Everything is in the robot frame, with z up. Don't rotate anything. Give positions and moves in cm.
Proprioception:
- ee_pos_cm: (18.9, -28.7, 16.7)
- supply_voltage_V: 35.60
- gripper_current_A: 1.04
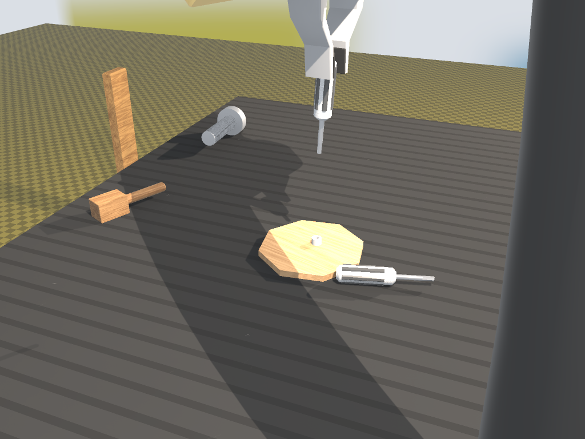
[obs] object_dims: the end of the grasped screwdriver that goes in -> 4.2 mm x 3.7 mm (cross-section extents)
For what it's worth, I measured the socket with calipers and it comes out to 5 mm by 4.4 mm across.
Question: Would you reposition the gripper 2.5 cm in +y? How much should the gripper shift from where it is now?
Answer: (0.0, 2.5, 0.0)
